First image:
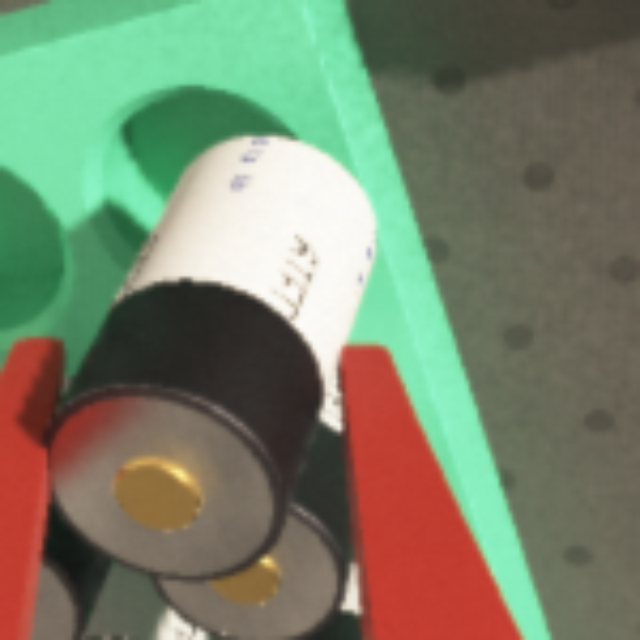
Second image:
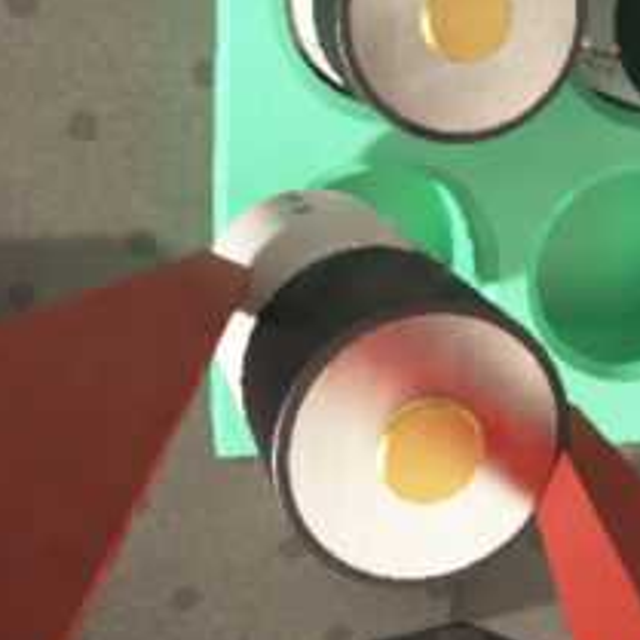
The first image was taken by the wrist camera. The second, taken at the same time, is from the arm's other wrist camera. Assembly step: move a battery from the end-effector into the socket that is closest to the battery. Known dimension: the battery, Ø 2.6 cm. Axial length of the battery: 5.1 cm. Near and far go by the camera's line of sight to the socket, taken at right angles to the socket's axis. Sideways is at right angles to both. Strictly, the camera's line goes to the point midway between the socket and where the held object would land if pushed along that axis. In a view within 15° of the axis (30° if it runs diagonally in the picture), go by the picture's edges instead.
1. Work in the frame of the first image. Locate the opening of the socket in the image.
[201, 199]
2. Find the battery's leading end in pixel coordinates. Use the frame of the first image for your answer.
[273, 227]
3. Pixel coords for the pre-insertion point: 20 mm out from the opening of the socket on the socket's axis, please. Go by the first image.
[166, 277]
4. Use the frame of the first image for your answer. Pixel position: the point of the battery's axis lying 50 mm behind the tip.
[159, 489]
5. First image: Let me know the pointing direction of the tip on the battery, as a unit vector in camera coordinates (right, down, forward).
[0.28, -0.58, 0.76]
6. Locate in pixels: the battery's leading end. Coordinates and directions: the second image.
[307, 290]
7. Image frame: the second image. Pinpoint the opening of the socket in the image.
[382, 275]
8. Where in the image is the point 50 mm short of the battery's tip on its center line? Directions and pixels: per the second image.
[427, 448]
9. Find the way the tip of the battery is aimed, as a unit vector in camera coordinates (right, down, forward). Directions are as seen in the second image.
[-0.26, -0.22, 0.94]
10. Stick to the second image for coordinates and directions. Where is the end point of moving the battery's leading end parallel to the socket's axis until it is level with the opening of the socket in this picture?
[297, 267]
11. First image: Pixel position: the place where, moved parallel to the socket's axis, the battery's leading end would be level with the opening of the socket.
[287, 188]
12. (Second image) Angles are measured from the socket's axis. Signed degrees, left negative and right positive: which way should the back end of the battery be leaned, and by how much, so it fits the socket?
-4°
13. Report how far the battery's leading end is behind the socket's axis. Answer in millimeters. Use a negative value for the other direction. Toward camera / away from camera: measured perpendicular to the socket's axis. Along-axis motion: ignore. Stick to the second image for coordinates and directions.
-6.9
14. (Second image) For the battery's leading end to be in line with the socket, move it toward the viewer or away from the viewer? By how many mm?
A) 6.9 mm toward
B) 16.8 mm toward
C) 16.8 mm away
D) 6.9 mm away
D
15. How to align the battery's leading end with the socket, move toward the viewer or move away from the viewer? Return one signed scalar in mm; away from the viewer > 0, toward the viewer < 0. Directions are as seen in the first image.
+6.5
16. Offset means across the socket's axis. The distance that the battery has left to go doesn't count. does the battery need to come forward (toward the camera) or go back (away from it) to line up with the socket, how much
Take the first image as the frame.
back, 6.5 mm
